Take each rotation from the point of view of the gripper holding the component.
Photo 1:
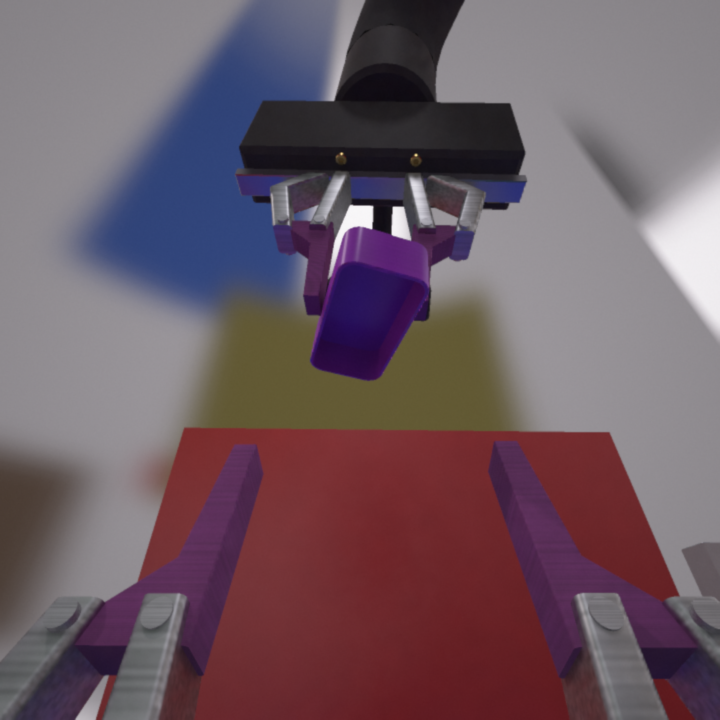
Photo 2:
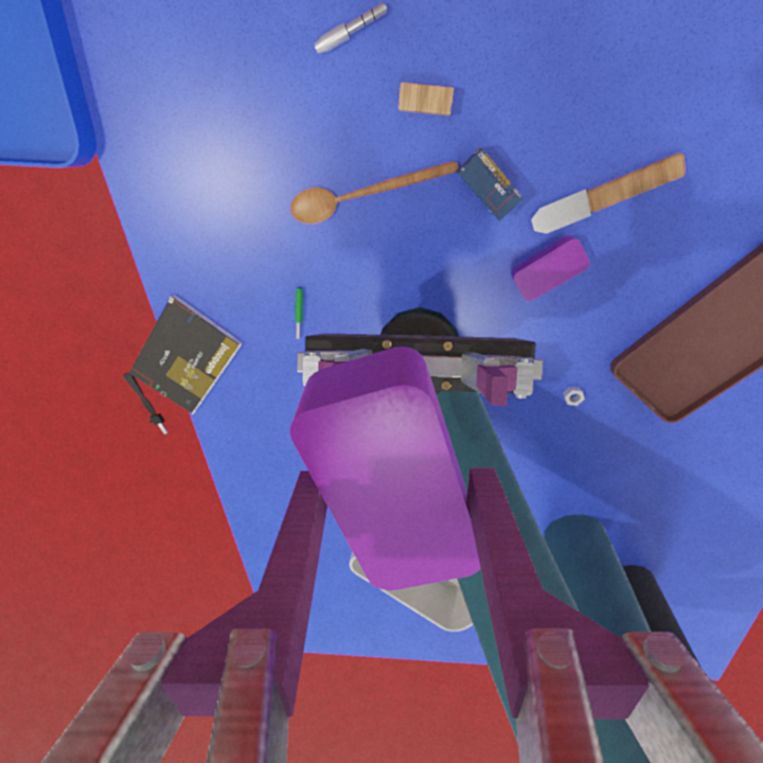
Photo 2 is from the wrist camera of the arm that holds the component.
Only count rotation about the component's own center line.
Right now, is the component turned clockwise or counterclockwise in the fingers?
counterclockwise
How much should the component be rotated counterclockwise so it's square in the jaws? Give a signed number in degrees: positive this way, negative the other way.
-17
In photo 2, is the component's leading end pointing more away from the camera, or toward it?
away
